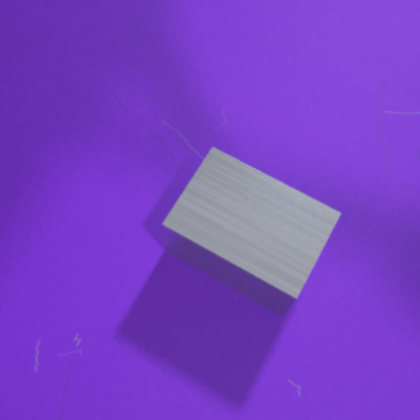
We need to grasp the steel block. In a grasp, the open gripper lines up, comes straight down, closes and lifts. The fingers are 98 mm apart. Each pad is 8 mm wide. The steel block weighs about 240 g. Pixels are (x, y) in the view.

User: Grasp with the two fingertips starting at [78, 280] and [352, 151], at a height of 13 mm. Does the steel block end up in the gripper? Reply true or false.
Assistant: true
